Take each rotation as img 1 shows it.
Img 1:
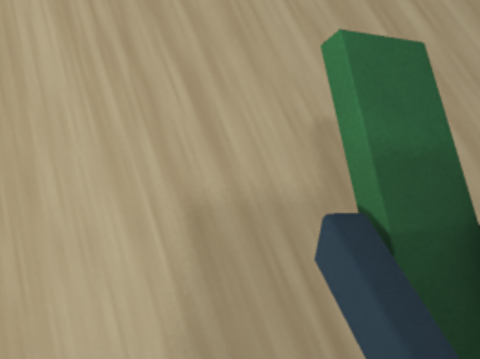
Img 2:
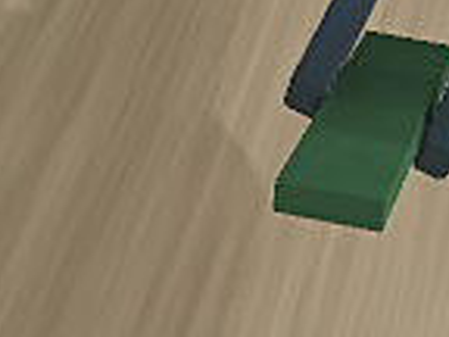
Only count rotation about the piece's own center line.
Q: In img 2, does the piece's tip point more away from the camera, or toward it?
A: toward
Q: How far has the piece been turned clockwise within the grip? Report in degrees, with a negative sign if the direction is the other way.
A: 16
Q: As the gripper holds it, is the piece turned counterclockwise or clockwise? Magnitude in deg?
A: clockwise, 16°
